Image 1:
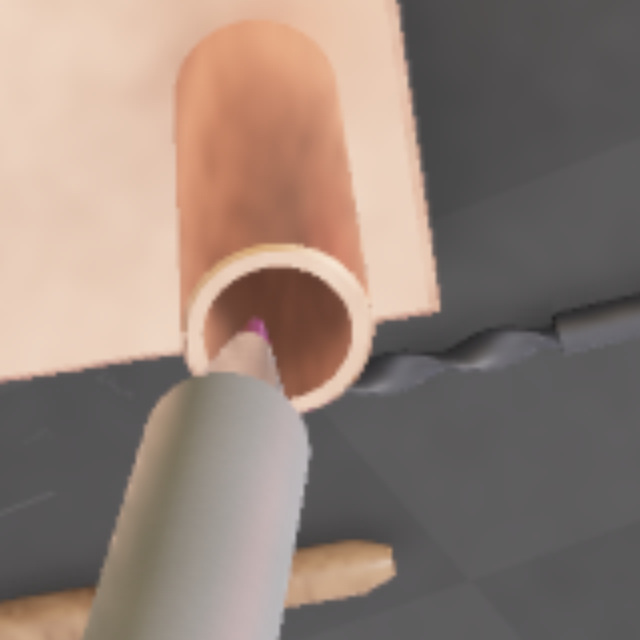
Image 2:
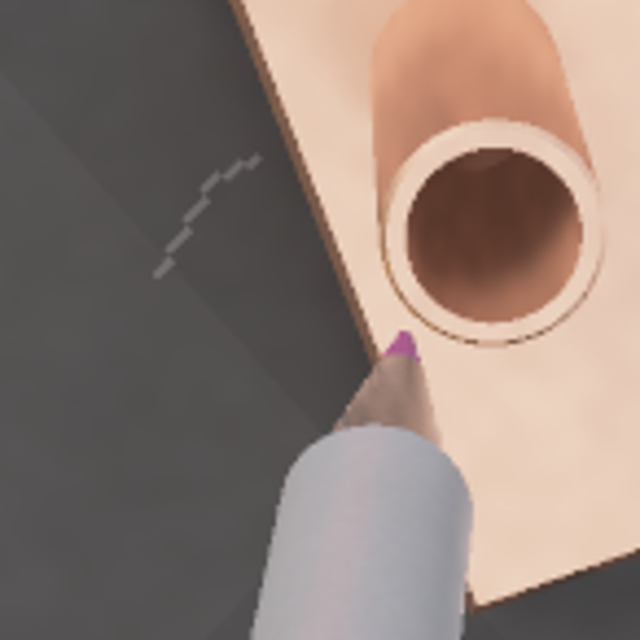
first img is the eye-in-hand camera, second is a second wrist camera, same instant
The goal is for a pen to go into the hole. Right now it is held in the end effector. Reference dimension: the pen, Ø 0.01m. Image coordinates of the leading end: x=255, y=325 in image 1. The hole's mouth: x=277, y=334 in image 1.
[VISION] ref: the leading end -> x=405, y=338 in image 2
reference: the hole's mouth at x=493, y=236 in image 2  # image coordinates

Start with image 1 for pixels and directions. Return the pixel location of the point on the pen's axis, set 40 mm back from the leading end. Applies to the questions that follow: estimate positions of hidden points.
x=196, y=575
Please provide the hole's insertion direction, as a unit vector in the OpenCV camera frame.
[-0.02, -0.52, 0.85]
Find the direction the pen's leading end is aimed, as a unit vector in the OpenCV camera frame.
[0.09, -0.42, 0.90]
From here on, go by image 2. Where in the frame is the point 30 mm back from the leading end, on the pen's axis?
x=365, y=588
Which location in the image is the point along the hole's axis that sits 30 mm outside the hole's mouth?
x=521, y=386
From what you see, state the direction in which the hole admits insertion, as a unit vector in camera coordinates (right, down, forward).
[-0.03, -0.47, 0.88]
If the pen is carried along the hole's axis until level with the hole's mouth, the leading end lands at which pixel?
x=400, y=287
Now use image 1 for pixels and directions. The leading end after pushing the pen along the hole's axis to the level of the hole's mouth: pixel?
x=250, y=256
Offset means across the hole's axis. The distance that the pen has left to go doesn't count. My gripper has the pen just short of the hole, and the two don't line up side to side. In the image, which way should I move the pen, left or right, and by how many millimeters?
Right, 1.4 mm
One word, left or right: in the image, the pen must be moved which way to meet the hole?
right
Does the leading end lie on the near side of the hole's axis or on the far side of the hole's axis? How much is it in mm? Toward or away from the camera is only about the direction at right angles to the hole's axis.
near side, 6.1 mm
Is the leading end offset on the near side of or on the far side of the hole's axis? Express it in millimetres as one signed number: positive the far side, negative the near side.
-6.1
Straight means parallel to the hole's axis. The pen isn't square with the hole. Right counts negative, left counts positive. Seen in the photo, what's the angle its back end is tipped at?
6°
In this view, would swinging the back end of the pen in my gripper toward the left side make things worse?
Yes
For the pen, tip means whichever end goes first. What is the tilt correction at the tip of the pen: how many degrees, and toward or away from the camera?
7° toward the camera
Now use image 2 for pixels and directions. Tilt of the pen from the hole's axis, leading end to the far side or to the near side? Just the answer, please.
near side
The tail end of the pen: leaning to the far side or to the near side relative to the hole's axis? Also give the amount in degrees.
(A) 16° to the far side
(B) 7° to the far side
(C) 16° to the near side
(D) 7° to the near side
B
